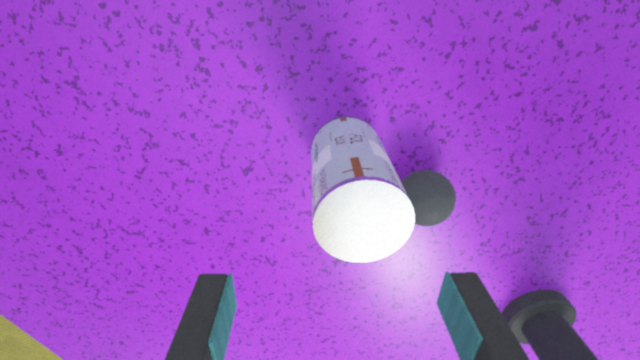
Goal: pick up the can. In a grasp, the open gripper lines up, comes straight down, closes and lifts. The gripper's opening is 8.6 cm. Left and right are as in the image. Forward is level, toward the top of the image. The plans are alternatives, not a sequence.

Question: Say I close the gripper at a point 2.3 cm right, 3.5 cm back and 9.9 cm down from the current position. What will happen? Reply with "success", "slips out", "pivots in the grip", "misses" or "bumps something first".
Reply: success

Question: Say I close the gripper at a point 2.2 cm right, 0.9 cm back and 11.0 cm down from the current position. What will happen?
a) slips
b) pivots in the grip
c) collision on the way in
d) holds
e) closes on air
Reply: d

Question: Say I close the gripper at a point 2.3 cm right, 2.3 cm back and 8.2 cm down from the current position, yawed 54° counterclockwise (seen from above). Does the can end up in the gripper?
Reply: Yes.

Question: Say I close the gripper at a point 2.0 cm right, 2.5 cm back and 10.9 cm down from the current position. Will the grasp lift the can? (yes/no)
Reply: yes

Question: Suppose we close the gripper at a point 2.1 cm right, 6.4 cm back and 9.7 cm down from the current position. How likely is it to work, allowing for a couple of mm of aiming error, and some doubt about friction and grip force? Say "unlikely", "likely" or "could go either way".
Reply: unlikely

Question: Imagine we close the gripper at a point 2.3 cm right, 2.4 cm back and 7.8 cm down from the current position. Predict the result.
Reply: It's held firmly, and lifts cleanly.

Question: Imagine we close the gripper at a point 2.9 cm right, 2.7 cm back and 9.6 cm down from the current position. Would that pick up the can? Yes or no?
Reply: Yes

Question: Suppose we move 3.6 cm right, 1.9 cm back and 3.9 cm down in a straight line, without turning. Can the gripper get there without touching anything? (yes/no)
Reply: yes
